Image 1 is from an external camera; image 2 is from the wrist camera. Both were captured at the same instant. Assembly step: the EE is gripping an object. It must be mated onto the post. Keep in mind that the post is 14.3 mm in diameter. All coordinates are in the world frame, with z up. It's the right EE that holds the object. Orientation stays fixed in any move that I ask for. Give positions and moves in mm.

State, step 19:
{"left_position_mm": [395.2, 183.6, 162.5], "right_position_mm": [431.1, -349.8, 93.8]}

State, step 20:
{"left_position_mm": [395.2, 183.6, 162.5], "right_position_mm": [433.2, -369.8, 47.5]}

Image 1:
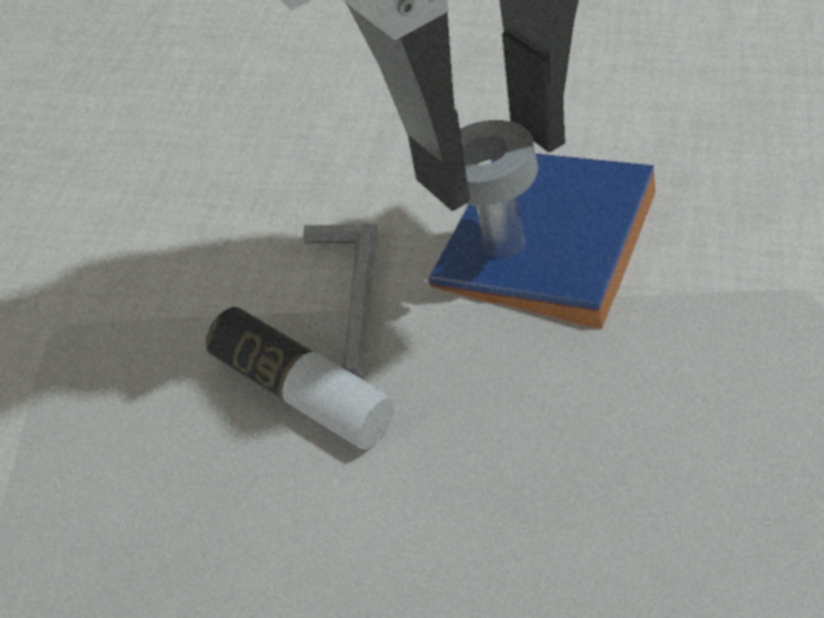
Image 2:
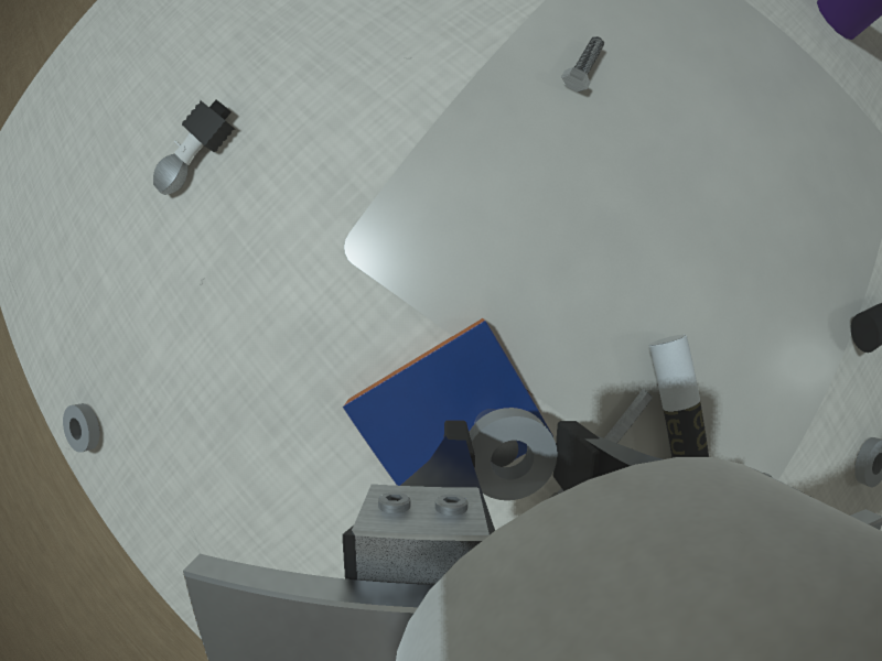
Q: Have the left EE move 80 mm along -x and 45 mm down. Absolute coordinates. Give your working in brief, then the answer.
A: Now at [395.2, 183.6, 162.5]
Move by [-80.0, 0.0, -45.0]
x: 395.2 - 80.0 = 315.2
y: 183.6 + 0.0 = 183.6
z: 162.5 - 45.0 = 117.5
Answer: [315.2, 183.6, 117.5]
